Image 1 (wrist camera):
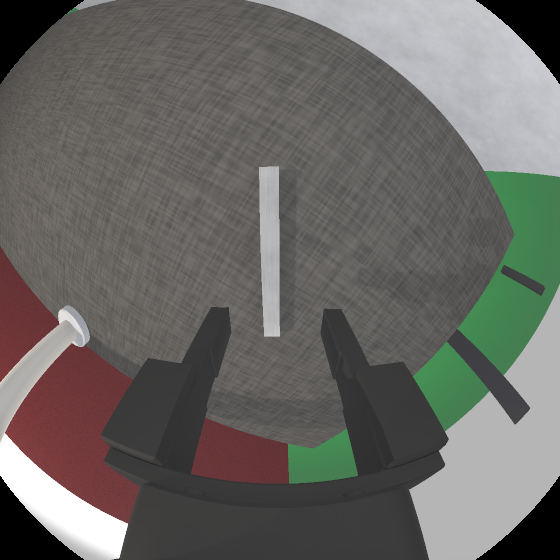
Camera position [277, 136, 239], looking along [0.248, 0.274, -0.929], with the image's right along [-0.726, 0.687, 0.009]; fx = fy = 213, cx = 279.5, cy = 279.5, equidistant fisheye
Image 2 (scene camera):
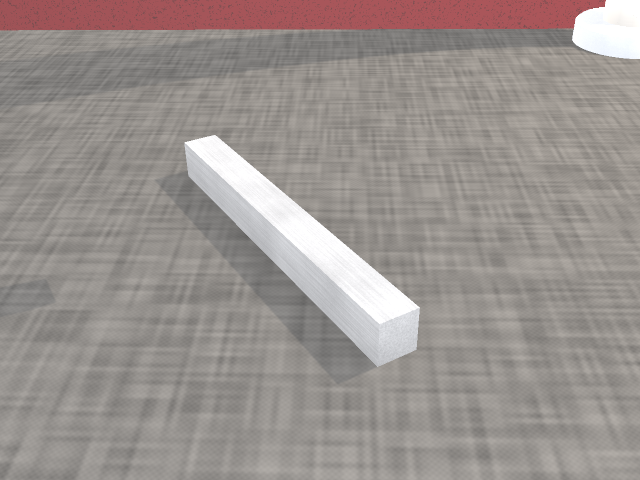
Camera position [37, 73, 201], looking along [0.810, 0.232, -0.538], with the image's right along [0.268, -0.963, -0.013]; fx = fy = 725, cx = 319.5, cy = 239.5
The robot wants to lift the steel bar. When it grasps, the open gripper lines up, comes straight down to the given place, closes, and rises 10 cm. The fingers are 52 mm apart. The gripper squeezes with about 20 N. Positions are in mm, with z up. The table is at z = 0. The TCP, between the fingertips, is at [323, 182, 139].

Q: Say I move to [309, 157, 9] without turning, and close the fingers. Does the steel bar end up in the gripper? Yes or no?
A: Yes
